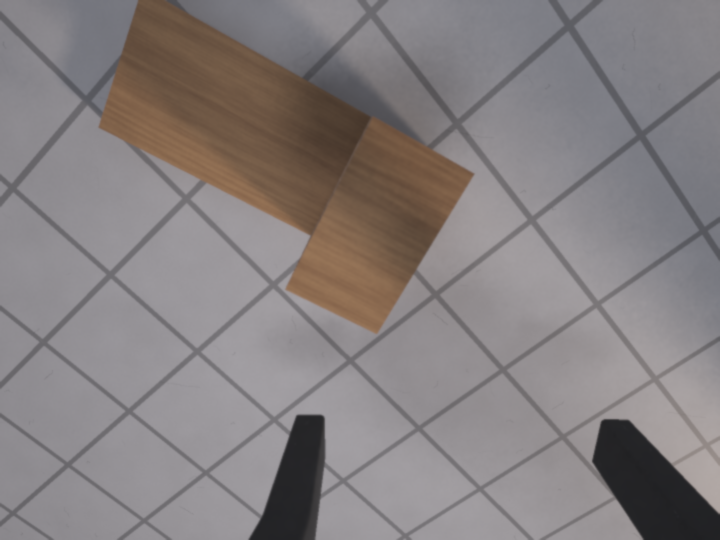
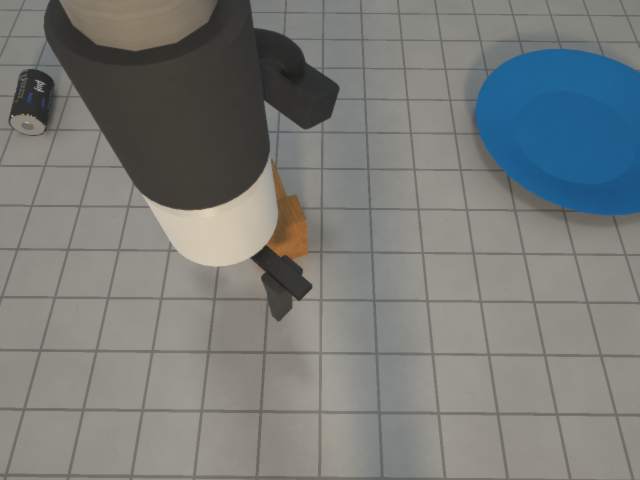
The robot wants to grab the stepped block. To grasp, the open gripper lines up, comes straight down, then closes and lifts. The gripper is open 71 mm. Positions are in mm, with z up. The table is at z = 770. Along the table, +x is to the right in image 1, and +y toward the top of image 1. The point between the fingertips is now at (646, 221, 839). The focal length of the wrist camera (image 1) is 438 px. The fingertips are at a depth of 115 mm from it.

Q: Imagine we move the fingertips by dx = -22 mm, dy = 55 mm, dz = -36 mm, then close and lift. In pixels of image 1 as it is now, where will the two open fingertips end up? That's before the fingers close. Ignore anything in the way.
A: (257, 204) and (494, 207)

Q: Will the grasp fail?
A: No
